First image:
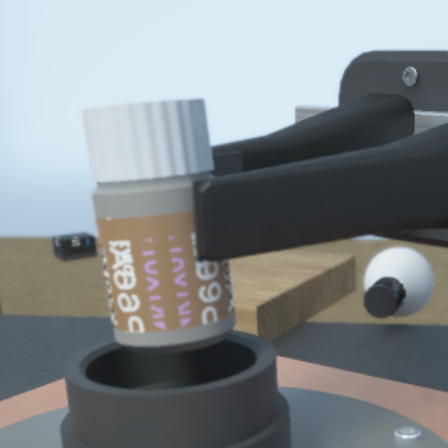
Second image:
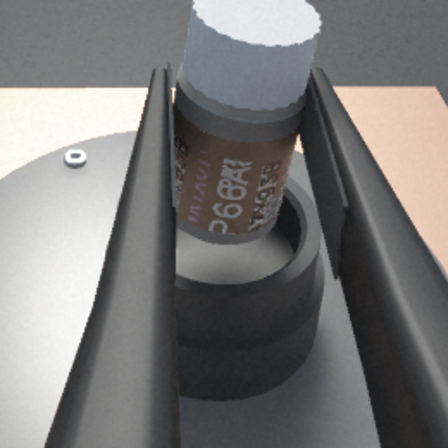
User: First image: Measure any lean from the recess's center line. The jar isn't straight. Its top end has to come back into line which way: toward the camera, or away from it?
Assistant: toward
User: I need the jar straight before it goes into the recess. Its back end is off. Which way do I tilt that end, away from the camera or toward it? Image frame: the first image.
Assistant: Toward the camera.
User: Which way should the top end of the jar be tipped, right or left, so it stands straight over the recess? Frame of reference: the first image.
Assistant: It should be tipped right.
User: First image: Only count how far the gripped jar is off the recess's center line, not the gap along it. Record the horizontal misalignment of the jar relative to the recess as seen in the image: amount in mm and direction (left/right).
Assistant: 1.4 mm right
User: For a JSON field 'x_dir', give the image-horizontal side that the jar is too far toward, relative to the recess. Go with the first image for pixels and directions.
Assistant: right
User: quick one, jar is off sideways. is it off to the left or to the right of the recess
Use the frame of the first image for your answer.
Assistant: to the right
